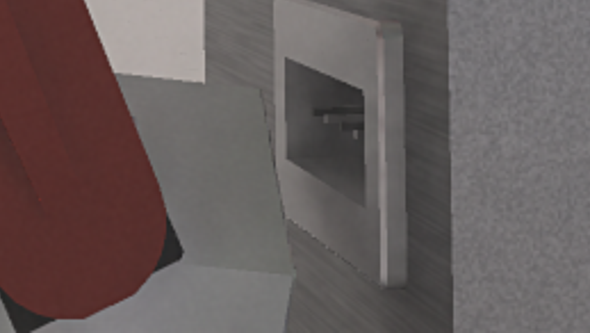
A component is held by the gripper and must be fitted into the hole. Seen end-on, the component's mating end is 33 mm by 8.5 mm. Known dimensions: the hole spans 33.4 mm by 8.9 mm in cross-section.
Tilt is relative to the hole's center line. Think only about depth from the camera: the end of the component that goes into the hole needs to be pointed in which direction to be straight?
Away from the camera

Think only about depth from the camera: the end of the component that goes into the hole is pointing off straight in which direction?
Toward the camera

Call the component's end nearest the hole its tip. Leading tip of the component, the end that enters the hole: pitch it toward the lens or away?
Away

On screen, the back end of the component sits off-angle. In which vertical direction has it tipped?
Up

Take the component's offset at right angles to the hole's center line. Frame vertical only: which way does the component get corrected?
Toward the top

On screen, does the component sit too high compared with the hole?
No

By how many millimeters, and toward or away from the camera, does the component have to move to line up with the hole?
2.2 mm toward the camera.
